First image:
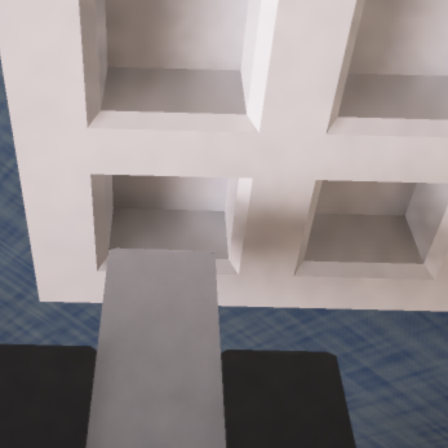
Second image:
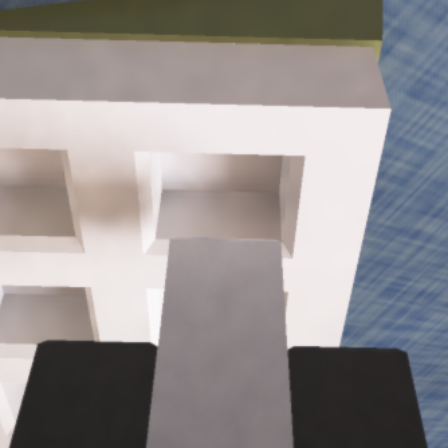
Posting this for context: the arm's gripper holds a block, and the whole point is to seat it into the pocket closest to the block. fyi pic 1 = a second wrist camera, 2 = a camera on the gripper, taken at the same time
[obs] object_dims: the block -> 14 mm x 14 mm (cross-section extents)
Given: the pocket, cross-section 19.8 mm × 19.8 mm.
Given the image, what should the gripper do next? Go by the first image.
It's lined up and straight, so push it straight in.
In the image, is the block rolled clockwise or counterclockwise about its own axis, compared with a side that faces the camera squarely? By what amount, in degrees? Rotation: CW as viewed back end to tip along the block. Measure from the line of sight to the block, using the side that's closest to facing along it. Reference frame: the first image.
0.0°
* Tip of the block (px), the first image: (161, 276)
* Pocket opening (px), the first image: (169, 227)
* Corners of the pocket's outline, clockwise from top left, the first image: (102, 182), (240, 185), (229, 268), (106, 265)
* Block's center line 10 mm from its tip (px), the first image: (158, 352)
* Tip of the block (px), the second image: (224, 266)
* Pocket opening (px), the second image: (218, 208)
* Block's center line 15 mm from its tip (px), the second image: (221, 392)
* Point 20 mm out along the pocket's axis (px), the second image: (213, 357)
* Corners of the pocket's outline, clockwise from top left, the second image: (147, 160), (292, 163), (282, 251), (153, 248)
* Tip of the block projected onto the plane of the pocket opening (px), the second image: (226, 212)
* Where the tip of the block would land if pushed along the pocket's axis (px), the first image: (162, 224)
